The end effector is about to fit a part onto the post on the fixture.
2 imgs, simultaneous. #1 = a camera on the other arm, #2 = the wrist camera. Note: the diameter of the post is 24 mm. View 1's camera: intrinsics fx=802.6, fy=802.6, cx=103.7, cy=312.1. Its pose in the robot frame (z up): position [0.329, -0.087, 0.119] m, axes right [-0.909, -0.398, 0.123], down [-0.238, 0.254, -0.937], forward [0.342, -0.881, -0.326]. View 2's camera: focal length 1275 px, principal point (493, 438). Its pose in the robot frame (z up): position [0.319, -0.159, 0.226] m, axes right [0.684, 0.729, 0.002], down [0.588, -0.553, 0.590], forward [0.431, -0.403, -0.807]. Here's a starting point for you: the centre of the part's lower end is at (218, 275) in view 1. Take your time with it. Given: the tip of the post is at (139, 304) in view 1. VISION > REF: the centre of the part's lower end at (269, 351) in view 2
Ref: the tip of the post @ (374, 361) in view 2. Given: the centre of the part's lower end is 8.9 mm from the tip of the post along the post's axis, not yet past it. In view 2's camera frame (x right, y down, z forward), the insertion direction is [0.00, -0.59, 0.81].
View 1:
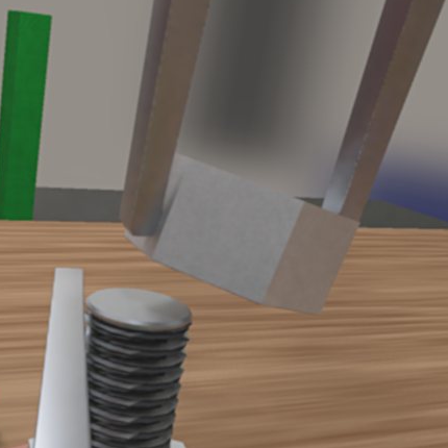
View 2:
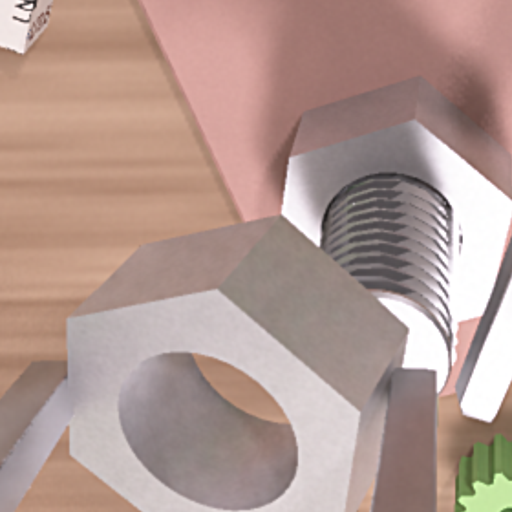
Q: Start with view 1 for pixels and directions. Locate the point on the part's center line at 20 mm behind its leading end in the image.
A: (255, 185)
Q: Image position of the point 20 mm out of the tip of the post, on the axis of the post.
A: (152, 213)
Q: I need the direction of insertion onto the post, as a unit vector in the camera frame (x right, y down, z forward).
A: [-0.12, 0.94, 0.33]
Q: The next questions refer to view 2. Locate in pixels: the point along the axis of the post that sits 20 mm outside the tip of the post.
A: (364, 440)
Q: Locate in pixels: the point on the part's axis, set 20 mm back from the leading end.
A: (208, 432)
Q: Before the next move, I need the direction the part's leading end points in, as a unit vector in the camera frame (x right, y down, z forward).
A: [0.25, -0.57, 0.78]
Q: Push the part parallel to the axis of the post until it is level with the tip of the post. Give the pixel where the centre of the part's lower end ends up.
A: (277, 318)
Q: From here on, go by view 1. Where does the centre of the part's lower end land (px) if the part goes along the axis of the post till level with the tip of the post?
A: (211, 314)
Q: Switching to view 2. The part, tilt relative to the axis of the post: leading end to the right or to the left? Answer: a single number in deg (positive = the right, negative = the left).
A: 14
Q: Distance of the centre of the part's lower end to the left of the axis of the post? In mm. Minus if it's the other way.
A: 15.1
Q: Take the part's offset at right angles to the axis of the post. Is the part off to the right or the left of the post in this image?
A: The left
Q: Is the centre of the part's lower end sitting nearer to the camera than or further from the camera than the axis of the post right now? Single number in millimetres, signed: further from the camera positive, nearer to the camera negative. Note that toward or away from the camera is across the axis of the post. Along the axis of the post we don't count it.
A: -3.9
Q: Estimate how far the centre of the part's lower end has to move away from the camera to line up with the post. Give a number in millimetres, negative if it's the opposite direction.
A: 3.9
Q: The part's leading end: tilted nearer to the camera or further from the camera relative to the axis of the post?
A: Nearer
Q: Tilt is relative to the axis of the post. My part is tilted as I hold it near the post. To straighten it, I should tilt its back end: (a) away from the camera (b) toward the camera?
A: b
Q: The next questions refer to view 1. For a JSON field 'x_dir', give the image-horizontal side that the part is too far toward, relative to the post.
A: right
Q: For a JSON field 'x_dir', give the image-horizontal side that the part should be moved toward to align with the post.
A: left
